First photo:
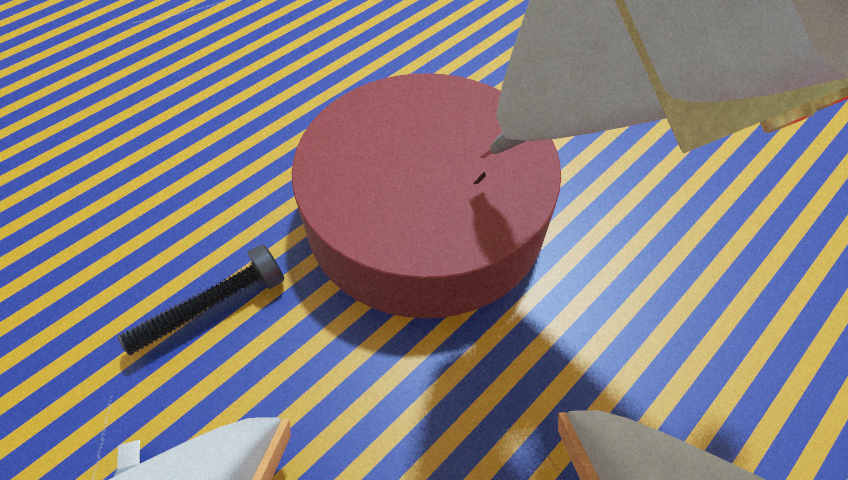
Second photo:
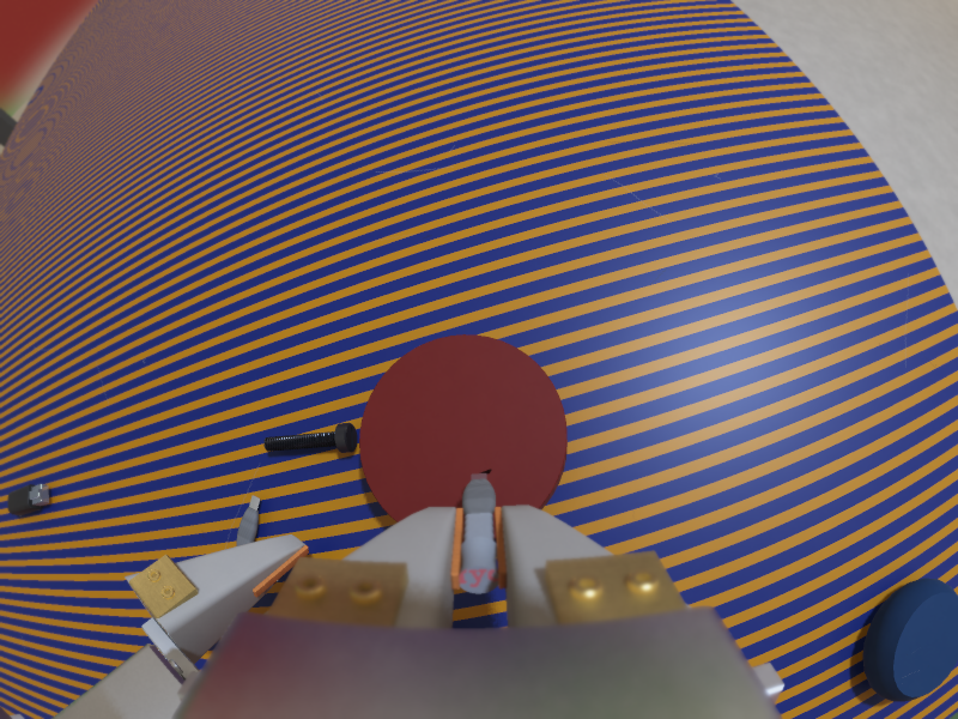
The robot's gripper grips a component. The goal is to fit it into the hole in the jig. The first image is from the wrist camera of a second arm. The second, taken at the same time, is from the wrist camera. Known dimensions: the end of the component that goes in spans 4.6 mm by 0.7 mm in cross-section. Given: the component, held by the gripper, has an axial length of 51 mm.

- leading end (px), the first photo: (487, 155)
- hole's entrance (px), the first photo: (480, 178)
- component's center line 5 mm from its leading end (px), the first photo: (497, 148)
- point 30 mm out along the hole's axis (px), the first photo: (493, 85)
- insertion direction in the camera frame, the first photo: [0.00, 0.55, 0.83]
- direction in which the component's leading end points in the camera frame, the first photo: [-0.39, 0.19, 0.90]
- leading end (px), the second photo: (478, 474)
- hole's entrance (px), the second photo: (484, 473)
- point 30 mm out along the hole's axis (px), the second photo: (464, 464)
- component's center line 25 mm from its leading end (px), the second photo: (478, 517)
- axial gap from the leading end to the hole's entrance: 10 mm
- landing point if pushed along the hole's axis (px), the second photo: (484, 476)
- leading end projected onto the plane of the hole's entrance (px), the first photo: (483, 181)
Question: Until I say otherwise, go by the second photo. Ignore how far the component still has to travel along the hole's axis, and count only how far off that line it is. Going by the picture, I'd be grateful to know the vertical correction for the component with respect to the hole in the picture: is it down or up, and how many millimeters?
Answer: Up, 1 mm
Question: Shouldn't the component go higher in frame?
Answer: Yes
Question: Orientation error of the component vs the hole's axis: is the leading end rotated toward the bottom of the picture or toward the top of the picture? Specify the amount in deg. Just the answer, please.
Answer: 29° up
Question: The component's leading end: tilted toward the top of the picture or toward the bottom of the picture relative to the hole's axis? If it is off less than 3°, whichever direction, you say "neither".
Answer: up
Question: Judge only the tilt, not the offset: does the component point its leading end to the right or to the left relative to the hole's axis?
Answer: left
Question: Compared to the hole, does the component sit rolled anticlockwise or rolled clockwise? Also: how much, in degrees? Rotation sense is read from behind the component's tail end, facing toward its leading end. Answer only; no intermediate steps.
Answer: 18° clockwise
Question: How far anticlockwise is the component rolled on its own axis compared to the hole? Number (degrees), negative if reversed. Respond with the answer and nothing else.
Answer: -18
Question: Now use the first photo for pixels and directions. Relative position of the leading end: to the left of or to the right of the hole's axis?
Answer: right
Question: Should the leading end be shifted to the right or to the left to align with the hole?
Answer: left
